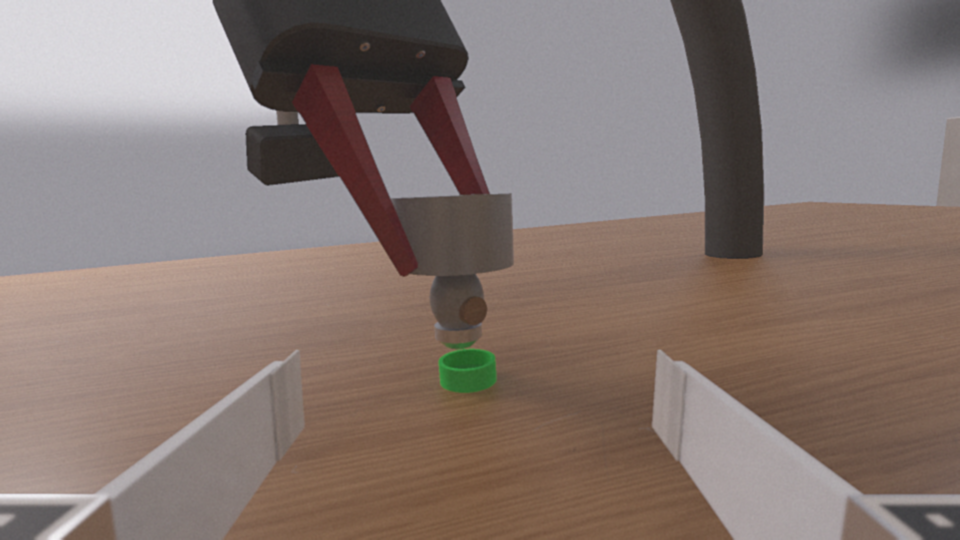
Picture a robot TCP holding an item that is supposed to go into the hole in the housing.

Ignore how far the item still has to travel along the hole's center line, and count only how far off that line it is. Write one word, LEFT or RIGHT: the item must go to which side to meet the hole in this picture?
RIGHT
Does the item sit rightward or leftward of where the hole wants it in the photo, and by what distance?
Leftward, 3.4 mm
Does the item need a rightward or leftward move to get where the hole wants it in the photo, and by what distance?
Rightward, 3.4 mm
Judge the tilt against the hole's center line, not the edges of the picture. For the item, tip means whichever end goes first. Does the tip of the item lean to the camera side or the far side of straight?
It leans to the camera side, by 2°.
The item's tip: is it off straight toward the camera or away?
Toward, by 2°.
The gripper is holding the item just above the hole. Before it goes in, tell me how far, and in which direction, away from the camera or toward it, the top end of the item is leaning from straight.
2 degrees, away from the camera
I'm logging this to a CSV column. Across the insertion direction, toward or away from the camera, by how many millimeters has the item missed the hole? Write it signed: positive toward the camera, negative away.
-3.5
